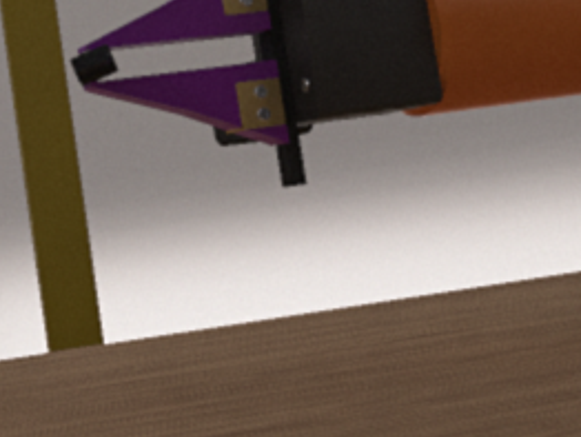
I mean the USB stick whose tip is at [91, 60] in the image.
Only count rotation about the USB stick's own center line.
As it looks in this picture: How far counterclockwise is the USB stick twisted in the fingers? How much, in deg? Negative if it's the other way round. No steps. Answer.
15

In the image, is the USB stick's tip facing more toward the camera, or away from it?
toward

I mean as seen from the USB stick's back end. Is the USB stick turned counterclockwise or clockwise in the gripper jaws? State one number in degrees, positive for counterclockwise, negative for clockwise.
-15
